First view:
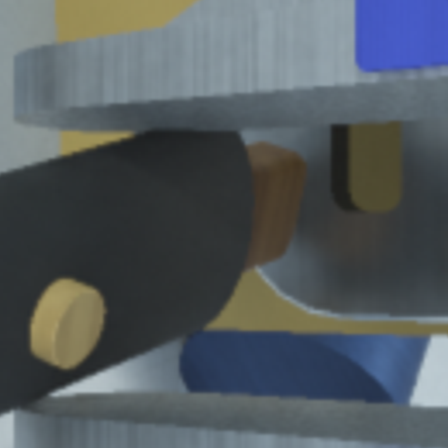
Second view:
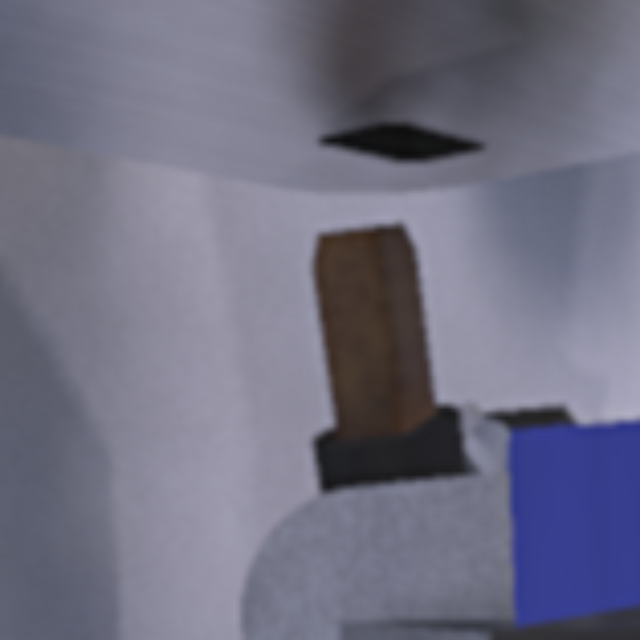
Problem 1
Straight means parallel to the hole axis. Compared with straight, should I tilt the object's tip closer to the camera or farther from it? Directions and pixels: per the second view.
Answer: Farther from the camera.
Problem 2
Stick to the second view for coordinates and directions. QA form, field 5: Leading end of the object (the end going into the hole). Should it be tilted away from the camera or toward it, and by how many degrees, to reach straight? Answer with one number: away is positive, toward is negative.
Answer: 9°
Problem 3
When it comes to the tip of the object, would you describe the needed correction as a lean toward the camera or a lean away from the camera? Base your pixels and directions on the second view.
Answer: Away
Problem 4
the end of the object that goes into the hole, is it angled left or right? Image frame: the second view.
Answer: left
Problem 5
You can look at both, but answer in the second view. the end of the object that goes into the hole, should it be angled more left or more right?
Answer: right
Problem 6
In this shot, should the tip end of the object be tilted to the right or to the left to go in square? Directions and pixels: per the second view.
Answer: It should be tilted to the right.
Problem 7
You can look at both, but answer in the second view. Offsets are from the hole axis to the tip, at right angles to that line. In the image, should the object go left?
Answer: No
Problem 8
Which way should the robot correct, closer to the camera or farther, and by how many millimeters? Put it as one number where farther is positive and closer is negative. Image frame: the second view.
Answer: -7 mm
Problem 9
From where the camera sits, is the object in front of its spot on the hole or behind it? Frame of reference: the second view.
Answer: behind
